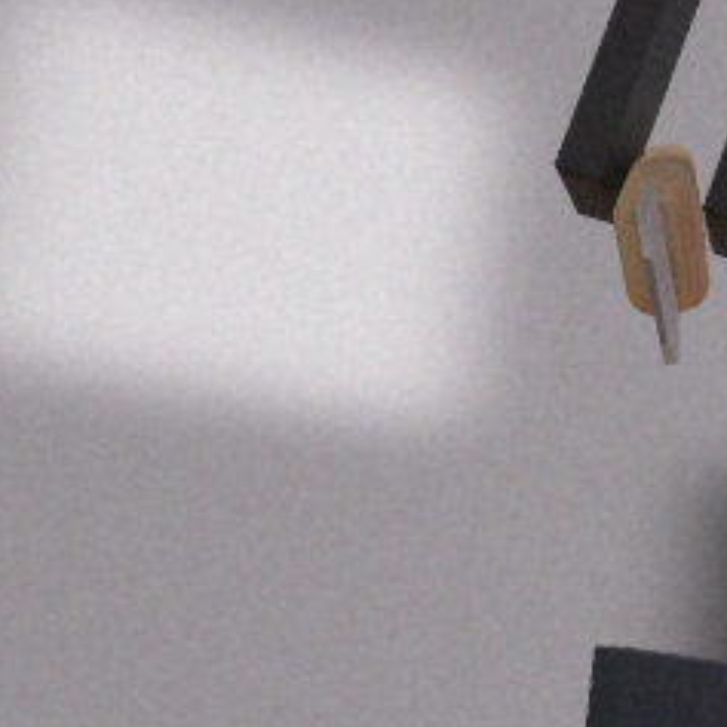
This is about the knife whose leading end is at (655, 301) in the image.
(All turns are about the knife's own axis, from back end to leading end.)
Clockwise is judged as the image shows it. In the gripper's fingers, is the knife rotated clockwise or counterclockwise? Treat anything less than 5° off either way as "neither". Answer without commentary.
Counterclockwise
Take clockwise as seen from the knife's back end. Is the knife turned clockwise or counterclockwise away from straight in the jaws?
Clockwise
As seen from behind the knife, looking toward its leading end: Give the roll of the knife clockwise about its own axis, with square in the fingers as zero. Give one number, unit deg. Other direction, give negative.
25.2
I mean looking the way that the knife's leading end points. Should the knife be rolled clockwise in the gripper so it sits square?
No
